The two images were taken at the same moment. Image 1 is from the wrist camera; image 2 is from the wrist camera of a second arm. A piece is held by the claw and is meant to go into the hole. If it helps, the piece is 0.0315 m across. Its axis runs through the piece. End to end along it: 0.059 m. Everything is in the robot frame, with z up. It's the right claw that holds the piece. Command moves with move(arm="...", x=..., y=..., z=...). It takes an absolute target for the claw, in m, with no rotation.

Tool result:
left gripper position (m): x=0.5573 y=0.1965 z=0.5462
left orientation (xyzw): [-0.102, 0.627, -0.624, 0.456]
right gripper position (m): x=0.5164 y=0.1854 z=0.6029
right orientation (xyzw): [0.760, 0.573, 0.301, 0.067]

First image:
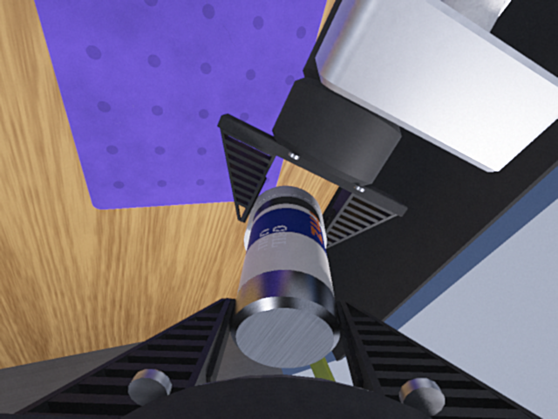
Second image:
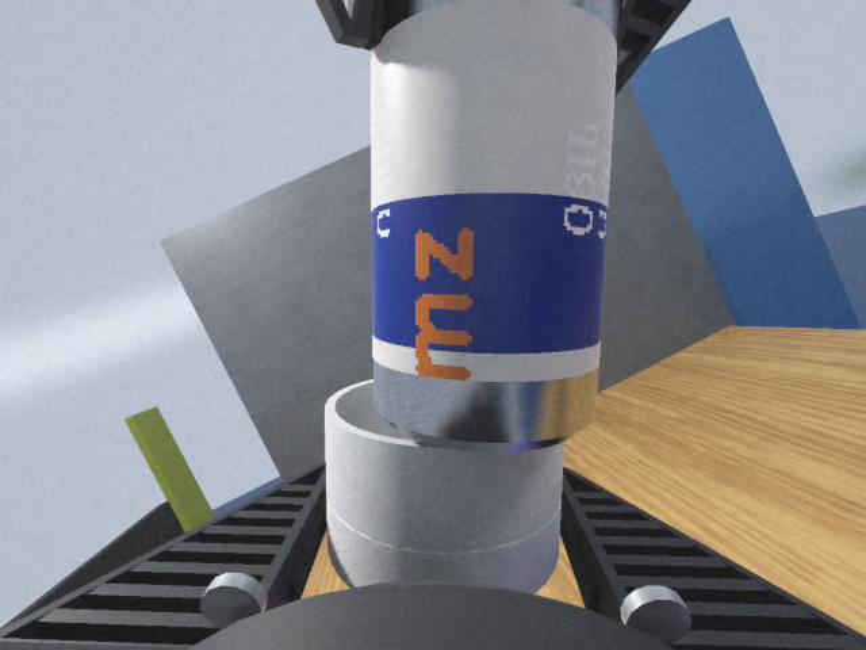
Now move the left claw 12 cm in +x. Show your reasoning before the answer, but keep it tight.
Now at x=0.5573 y=0.1965 z=0.5462
Move by x=0.1200 y=0.0000 z=0.0000
x: 0.5573 + 0.1200 = 0.6773
y: 0.1965 + 0.0000 = 0.1965
z: 0.5462 + 0.0000 = 0.5462
=> move(arm="left", x=0.6773, y=0.1965, z=0.5462)
